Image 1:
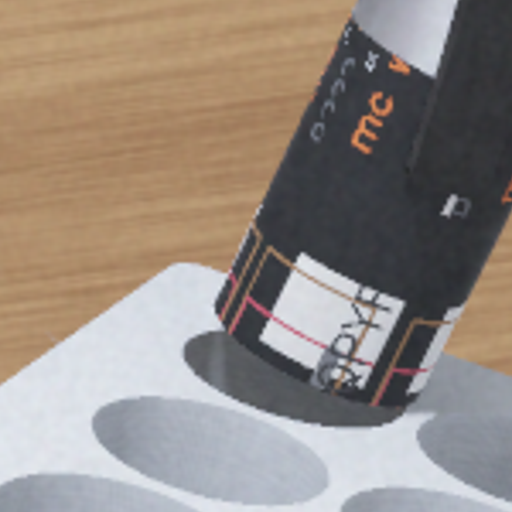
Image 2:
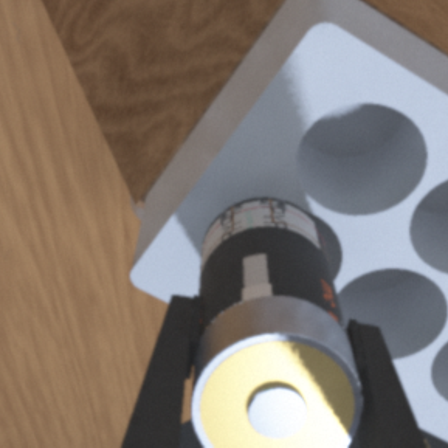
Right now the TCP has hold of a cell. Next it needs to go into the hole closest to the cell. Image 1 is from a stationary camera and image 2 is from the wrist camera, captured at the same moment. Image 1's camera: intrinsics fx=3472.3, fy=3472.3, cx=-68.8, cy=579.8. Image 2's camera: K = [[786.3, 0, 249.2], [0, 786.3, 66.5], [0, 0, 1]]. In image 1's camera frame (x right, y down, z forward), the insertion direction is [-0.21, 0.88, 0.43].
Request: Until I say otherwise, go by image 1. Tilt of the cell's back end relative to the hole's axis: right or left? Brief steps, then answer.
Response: Tip at (315, 350)
20 mm back along its center line: (373, 231)
If it were straight, that would be at (351, 225)
The difference has a component of 23.3 px right
At about 6.94 px/mm, that's 23.3 / 6.94 = 3.4 mm
Its back end leans asin(3.4 / 20) = 10° that way, so its tip points left
Answer: Right
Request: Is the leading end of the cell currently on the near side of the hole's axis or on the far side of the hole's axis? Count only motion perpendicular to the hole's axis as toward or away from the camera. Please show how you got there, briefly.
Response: Image 1: tip at (315, 350), hole at (294, 377)
Image 2: tip at (263, 253), hole at (280, 258)
Let g be the gap along the axis, d the offset away from image 1's camera, and s the offset to the right in image 1
s ≈ 1.9 mm
In image 1 it looks 4.6 mm out along the axis: 0.94 g + 0.35 d = 4.6
In image 2 it looks -4.6 mm across the axis (right is positive): -0.91 d + 0.41 s = -4.6
Solving: g = 2.7 mm, d = 5.9 mm
Answer: Far side
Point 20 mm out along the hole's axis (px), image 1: (330, 251)
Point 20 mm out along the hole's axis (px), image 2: (283, 310)
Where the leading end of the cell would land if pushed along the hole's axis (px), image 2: (263, 247)
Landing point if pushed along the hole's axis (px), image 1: (310, 367)
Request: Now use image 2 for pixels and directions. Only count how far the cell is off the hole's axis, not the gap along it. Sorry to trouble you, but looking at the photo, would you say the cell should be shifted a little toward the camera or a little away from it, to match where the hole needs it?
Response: away
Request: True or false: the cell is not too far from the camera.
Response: True
